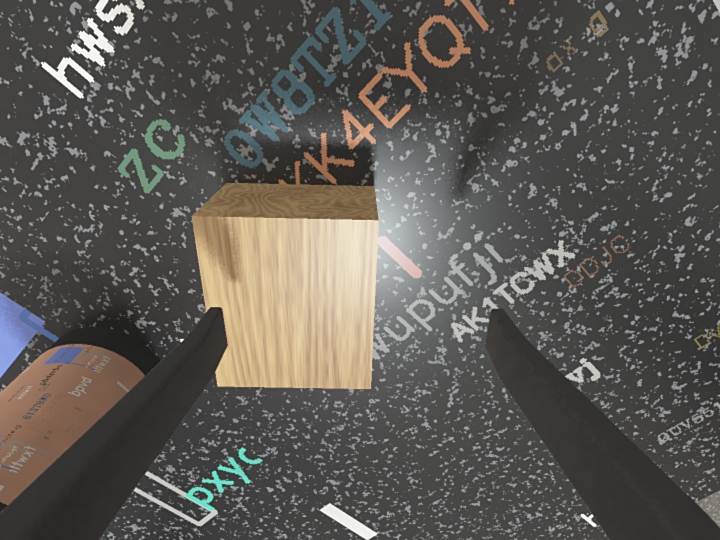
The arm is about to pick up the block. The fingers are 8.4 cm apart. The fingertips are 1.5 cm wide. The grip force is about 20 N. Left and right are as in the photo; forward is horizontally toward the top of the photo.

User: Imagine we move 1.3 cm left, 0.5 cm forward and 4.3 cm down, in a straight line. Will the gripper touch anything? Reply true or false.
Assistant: true

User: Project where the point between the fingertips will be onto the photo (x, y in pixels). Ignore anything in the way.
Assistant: (324, 258)

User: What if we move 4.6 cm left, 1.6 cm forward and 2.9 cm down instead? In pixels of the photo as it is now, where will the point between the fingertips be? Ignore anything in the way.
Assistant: (231, 246)

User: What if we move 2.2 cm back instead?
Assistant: (357, 381)

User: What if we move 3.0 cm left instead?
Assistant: (263, 328)

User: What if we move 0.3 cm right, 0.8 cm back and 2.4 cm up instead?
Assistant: (368, 401)

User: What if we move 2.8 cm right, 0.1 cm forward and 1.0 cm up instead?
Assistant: (451, 344)

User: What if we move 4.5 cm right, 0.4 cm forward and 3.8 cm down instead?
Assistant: (470, 265)

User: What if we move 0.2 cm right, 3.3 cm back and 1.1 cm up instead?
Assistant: (364, 432)
